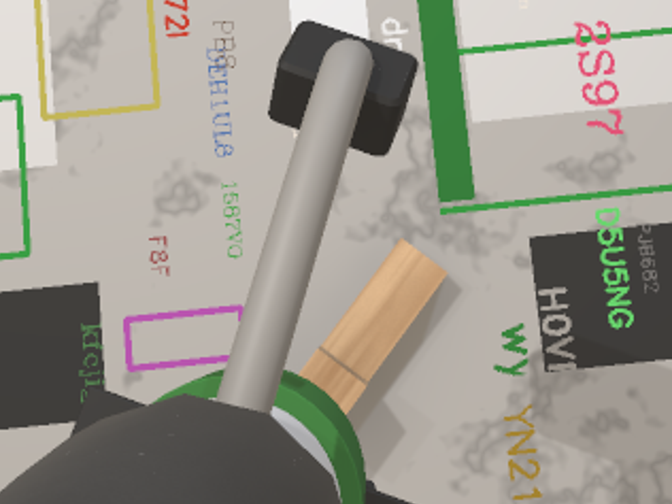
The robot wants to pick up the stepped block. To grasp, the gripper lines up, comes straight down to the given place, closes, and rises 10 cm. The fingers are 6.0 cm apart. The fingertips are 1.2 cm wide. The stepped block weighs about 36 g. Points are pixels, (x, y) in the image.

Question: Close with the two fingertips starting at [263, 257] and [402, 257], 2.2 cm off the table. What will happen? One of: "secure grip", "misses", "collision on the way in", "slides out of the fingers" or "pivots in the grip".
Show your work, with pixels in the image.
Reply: Way in: clear.
Between the pads: nothing. They close 0.5 cm short of it.
Answer: misses
